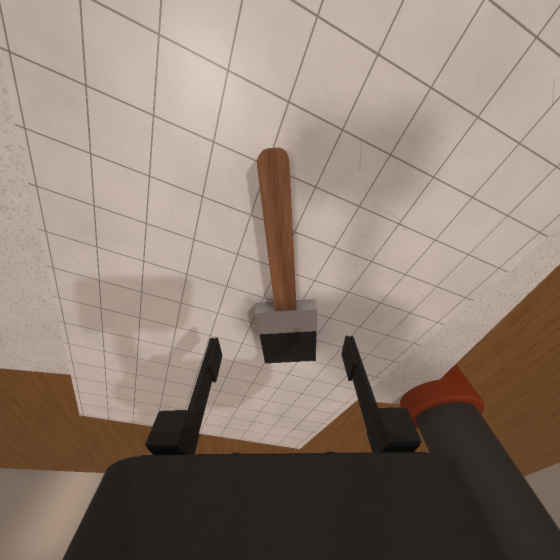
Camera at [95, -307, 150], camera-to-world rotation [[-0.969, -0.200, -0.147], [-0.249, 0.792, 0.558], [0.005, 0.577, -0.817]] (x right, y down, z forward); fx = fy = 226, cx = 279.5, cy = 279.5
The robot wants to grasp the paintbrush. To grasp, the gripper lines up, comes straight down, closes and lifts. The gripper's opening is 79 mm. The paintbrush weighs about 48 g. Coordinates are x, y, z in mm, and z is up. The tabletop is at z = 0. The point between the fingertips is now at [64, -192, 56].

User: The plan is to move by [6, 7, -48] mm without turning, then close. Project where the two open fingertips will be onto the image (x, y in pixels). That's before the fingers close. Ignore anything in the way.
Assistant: [224, 303] and [319, 302]

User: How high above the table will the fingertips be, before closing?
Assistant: 7 mm

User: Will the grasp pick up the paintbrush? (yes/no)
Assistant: yes
